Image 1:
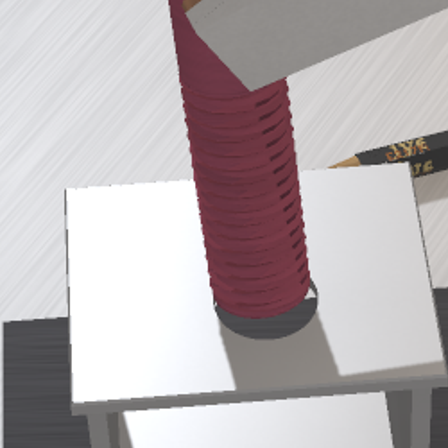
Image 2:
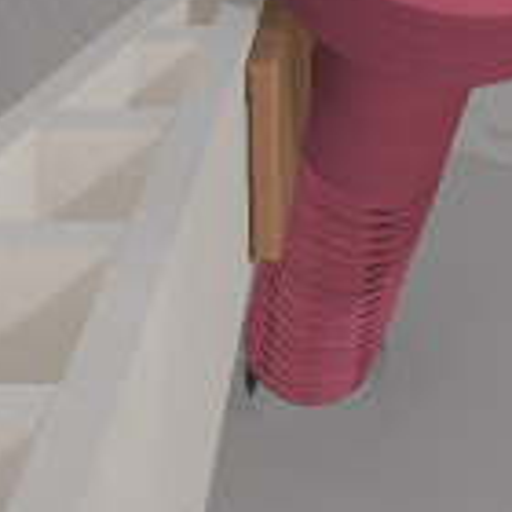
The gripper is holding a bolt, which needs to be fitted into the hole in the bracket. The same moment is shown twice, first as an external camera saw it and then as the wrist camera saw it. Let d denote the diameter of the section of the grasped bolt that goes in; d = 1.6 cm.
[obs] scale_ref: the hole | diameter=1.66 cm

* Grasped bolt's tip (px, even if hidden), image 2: (310, 339)
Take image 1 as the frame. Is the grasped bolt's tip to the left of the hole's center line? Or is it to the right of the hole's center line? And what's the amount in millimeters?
Left, 0.6 mm
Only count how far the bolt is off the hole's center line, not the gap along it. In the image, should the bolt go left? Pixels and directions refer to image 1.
No
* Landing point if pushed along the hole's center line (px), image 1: (261, 302)
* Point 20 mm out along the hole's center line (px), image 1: (261, 213)
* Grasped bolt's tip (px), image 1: (261, 289)
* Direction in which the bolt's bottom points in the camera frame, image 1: [0.14, 0.82, 0.55]
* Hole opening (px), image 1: (265, 298)
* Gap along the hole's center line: 3.2 mm
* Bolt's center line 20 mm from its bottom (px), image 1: (247, 186)
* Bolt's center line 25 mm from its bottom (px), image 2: (345, 222)
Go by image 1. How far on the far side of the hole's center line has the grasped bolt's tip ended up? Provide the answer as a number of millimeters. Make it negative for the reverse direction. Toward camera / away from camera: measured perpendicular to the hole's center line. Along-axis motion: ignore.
-0.7
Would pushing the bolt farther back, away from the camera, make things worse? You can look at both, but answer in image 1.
No
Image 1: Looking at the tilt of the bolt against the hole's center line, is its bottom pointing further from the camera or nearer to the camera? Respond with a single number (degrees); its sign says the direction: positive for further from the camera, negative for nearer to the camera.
-11
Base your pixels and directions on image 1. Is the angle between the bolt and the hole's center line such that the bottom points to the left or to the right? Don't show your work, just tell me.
Right
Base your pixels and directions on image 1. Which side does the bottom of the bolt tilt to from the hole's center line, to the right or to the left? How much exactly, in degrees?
Right, 4 degrees
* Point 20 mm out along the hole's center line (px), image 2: (305, 269)
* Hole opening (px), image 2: (314, 359)
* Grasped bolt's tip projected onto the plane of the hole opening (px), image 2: (311, 352)
